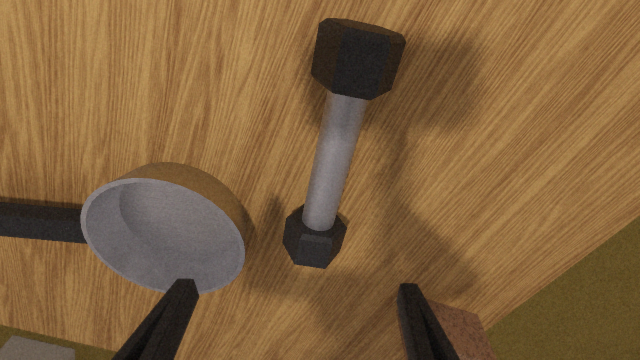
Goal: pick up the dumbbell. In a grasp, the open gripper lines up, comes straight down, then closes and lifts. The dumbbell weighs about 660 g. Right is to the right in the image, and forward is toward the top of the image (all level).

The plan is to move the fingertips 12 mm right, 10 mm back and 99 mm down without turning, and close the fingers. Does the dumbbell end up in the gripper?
No
